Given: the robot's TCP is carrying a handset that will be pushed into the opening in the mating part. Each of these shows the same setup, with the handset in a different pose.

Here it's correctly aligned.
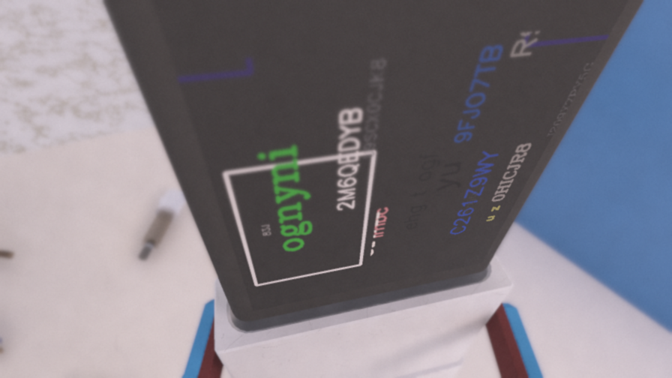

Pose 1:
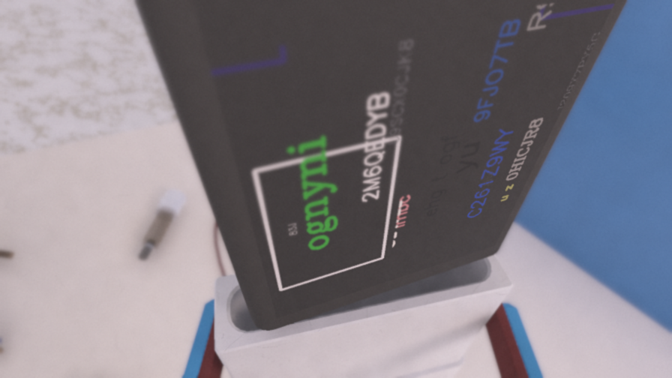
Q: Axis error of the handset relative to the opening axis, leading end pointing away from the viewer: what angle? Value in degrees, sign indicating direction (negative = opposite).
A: -1.2

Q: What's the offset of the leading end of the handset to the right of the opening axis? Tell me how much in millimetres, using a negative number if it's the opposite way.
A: 3.3

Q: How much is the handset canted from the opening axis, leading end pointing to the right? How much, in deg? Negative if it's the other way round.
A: 1.8

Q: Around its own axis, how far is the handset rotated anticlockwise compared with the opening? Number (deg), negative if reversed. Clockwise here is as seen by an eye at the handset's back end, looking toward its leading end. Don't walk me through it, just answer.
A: 6.4

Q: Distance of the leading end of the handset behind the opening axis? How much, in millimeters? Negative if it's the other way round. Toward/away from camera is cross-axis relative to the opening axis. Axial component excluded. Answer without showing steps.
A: 1.1
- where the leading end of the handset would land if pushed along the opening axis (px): (381, 280)

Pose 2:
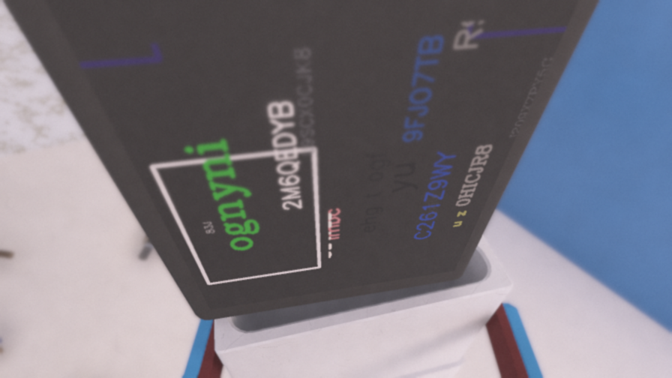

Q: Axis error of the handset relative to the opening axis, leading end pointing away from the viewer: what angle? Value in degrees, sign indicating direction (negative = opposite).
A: 0.2

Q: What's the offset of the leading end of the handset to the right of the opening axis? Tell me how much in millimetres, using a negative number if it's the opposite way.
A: -6.5

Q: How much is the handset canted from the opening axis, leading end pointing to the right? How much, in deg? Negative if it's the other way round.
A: 0.5

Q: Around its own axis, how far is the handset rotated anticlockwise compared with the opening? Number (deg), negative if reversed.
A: -3.1

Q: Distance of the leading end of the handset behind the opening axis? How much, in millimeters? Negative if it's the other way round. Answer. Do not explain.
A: -2.5
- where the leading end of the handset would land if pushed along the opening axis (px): (333, 288)

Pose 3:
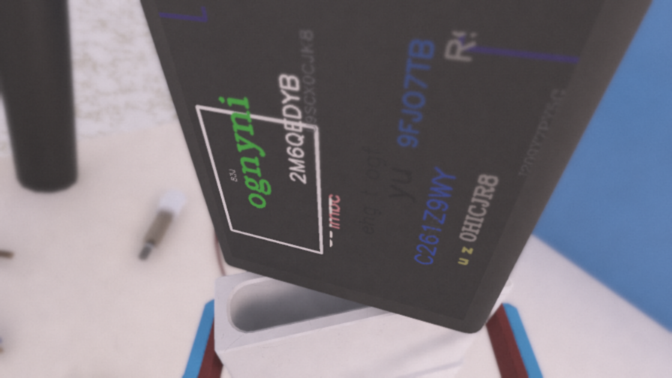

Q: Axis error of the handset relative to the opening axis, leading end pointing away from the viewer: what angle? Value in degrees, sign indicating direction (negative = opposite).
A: -4.8

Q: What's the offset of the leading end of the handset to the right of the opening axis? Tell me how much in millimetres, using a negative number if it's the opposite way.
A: -4.0

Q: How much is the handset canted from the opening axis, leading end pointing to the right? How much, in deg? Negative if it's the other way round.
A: 1.8

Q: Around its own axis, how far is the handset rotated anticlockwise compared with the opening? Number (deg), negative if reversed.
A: -31.3

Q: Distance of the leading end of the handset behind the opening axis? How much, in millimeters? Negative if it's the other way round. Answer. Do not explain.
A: -1.6
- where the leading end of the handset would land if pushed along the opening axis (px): (345, 286)

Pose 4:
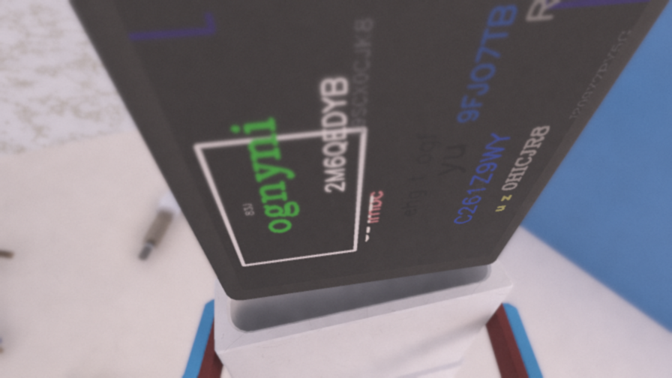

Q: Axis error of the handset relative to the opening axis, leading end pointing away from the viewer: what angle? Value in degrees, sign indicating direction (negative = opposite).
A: 3.6

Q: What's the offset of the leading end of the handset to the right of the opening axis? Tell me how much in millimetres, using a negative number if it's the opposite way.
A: -0.6

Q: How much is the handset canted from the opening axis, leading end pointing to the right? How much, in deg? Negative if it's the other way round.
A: 0.4

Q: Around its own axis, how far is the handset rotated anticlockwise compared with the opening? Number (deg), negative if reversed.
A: -4.5

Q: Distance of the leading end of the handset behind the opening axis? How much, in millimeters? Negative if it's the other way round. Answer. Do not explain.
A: 0.1
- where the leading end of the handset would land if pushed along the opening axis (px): (361, 280)

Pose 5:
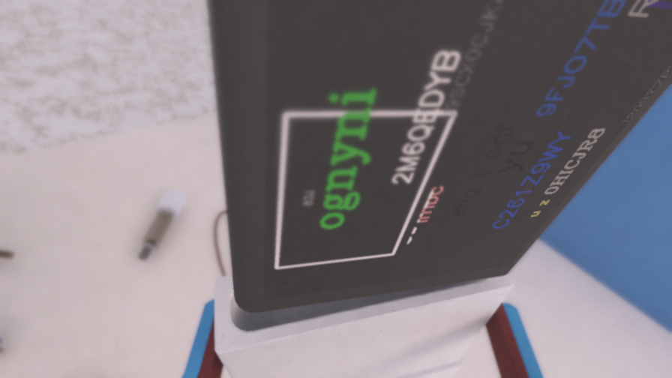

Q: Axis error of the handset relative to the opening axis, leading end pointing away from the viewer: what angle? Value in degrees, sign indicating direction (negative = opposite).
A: -3.5

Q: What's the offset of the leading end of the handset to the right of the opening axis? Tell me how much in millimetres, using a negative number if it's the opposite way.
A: 3.3

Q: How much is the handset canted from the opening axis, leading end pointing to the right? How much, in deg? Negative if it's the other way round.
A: -6.8

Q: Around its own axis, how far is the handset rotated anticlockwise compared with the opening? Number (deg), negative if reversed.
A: 0.0

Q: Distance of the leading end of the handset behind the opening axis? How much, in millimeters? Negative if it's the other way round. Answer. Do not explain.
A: -2.4
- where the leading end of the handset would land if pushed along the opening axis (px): (378, 295)

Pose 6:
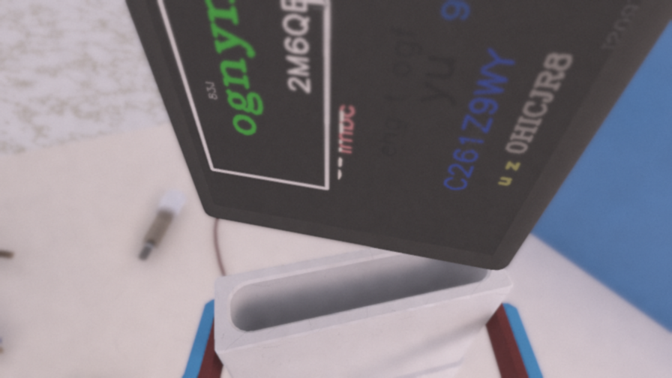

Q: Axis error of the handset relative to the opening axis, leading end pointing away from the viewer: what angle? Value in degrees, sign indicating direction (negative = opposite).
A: 0.0

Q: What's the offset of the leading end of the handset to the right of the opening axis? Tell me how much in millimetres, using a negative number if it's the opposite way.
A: -4.0

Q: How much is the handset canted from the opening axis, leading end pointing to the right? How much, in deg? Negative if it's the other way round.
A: 0.0

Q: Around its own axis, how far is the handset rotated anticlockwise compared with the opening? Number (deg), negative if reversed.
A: -25.5

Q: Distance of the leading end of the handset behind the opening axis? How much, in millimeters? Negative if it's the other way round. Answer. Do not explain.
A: 0.5
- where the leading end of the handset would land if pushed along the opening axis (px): (346, 277)

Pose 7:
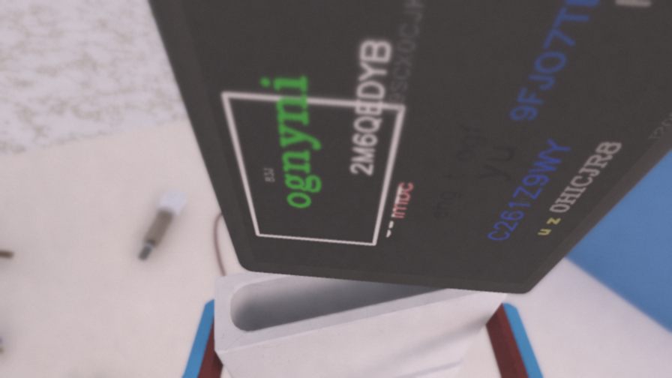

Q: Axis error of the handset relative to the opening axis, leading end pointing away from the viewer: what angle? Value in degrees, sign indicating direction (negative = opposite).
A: 3.1

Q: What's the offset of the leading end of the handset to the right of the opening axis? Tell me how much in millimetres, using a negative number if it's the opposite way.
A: 3.1

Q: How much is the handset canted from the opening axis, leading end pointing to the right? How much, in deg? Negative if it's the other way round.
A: -1.4

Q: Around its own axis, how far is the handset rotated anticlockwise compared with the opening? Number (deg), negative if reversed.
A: -17.6

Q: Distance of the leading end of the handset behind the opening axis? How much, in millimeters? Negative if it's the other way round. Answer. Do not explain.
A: -1.3
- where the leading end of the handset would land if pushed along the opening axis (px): (378, 290)
